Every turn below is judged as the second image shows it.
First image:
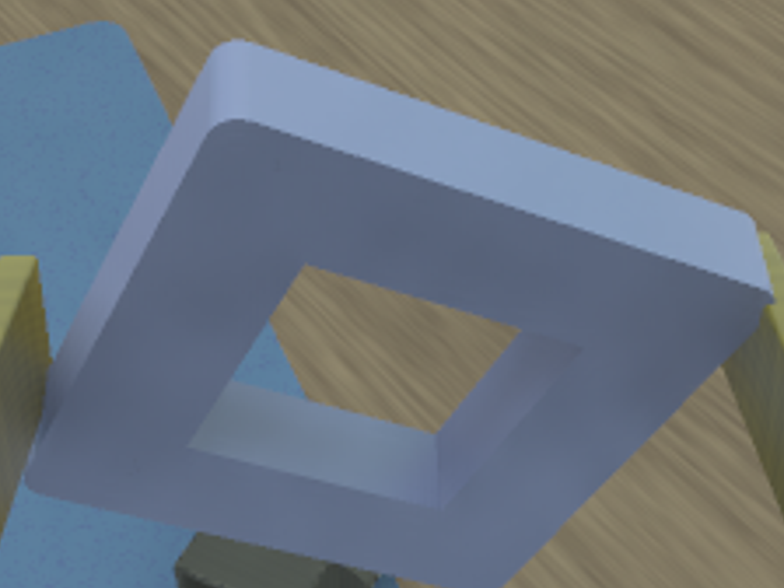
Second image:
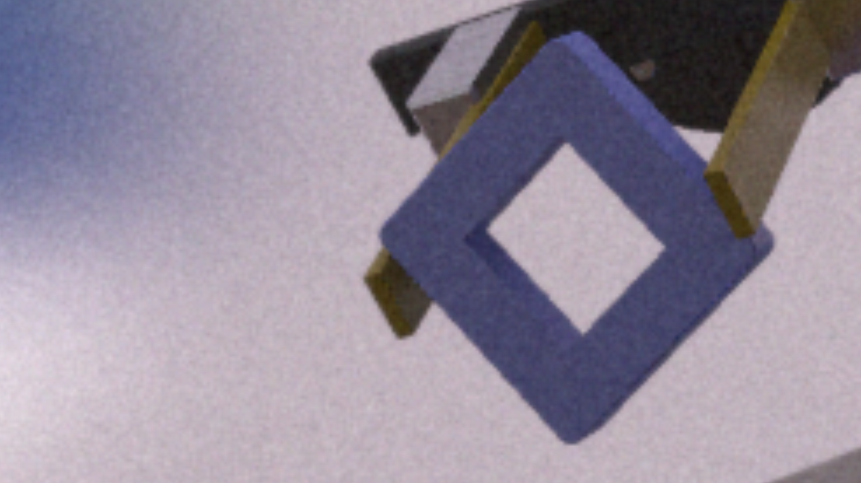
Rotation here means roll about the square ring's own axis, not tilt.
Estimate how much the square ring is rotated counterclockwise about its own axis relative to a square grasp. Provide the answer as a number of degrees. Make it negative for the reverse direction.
27
